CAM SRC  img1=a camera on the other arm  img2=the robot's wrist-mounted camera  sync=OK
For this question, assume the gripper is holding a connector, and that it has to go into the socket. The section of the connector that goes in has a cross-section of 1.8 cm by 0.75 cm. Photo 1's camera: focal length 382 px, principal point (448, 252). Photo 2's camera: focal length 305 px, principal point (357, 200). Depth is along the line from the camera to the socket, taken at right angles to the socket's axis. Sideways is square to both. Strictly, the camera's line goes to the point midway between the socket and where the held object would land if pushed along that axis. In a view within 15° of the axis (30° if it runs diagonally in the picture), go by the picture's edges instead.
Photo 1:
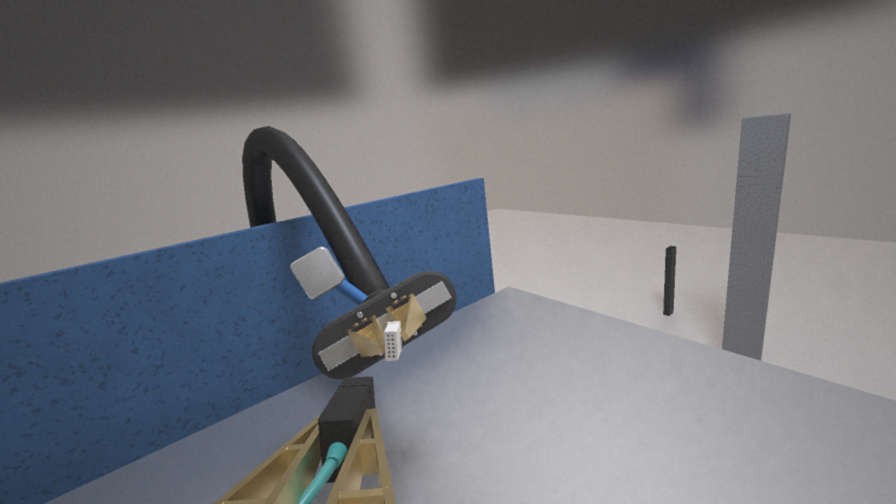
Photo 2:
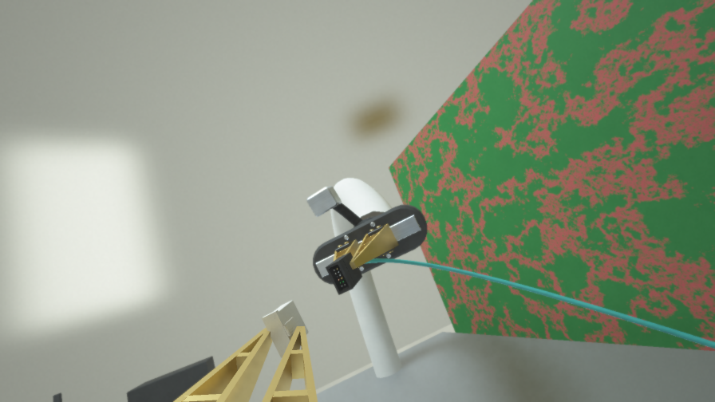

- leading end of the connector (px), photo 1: (390, 346)
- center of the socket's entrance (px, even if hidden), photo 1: (360, 403)
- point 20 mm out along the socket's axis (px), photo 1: (371, 381)
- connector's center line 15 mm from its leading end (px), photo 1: (394, 337)
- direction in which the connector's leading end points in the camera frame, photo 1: [0.01, 0.09, -1.00]
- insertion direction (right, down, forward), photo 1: [-0.01, 0.09, -1.00]
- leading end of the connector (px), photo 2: (294, 318)
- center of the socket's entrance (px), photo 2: (338, 278)
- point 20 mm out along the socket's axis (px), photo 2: (329, 286)
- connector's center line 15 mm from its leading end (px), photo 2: (280, 332)
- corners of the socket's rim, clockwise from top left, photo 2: (328, 268), (337, 264), (349, 287), (339, 292)
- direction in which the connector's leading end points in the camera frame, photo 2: [0.23, -0.03, 0.97]
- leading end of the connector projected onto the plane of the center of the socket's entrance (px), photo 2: (336, 279)
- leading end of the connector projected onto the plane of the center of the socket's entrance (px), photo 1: (365, 403)
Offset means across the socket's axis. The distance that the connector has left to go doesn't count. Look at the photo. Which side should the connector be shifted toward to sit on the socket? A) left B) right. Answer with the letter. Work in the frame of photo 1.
A
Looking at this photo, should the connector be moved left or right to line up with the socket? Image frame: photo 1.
It should be moved left.
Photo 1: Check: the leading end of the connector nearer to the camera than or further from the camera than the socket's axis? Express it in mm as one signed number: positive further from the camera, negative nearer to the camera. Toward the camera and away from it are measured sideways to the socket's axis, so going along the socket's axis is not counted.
-0.7
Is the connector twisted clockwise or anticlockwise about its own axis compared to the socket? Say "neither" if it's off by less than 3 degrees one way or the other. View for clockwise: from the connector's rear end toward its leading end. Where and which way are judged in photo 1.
neither
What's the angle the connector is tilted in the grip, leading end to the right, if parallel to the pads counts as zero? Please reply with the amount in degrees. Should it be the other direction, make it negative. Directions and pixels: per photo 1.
-14.2
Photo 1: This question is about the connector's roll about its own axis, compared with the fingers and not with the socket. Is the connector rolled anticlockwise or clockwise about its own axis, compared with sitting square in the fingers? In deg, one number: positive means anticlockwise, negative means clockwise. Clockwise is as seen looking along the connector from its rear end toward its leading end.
+26.3
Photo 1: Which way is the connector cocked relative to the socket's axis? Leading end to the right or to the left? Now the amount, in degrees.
right, 0.7 degrees
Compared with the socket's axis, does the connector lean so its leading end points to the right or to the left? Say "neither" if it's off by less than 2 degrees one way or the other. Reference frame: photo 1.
neither
